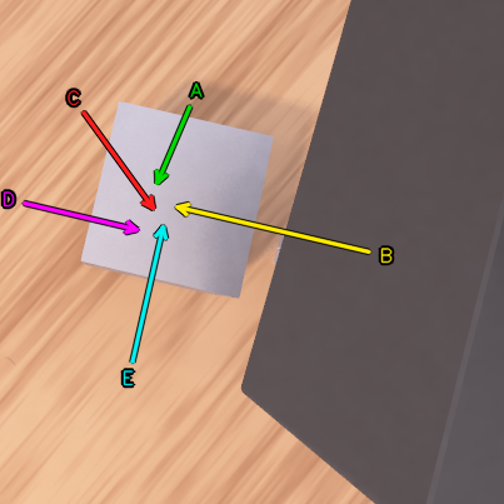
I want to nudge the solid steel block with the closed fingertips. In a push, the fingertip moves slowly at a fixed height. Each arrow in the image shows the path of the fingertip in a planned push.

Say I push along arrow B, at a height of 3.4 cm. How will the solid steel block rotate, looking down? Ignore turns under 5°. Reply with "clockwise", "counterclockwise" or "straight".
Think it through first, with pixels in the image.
The push goes from (368, 251) to (177, 207).
In the image, it goes mostly left.
The center of mass is at (168, 209). Projected to the push's height, it's at (171, 205).
The push's line passes through the center of mass.
Pushing left, through the center of mass, slides it with almost no turn.
Answer: straight
